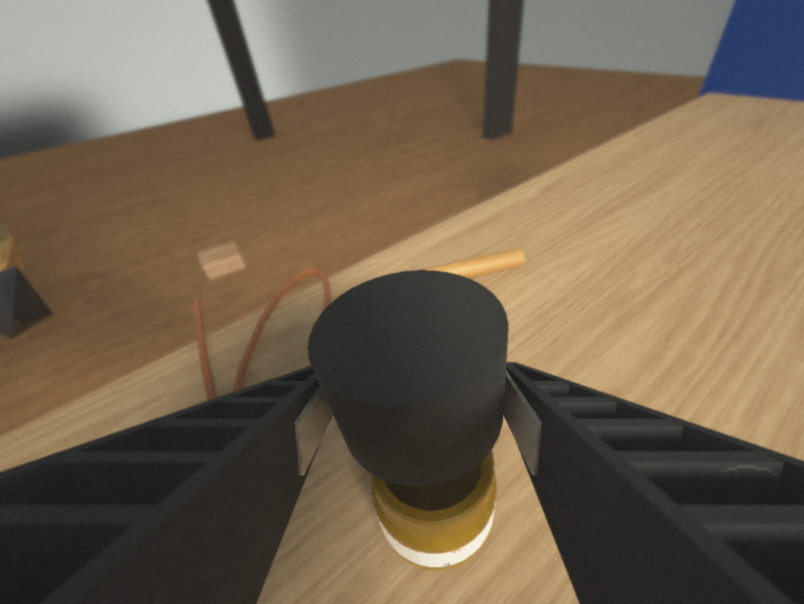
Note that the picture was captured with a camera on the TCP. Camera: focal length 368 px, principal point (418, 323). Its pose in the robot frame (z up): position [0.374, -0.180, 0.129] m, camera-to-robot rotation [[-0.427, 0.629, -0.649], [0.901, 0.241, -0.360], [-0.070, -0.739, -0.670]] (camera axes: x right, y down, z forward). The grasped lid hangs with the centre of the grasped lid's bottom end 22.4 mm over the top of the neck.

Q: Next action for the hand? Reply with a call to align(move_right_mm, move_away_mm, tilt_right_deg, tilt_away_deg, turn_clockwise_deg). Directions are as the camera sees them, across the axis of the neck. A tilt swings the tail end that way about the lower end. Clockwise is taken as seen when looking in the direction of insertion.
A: align(1.2, -2.2, 2, -2, 0)

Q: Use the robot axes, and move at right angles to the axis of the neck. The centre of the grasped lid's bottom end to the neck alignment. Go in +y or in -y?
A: +y

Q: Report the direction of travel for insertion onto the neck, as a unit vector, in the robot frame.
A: [0.00, 0.00, -1.00]

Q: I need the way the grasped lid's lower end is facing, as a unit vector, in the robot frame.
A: [0.01, 0.05, -1.00]
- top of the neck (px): (431, 457)
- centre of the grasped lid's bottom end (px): (421, 408)
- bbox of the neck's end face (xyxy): [372, 407, 491, 521]
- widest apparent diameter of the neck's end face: 120 px
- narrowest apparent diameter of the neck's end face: 113 px
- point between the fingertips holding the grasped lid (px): (418, 380)
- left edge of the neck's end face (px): (371, 463)
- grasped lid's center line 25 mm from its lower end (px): (409, 339)
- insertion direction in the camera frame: [0.07, 0.74, 0.67]
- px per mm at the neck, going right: 3.3
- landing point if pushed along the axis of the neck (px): (426, 450)
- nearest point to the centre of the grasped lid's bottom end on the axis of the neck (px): (427, 414)
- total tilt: 2.9°
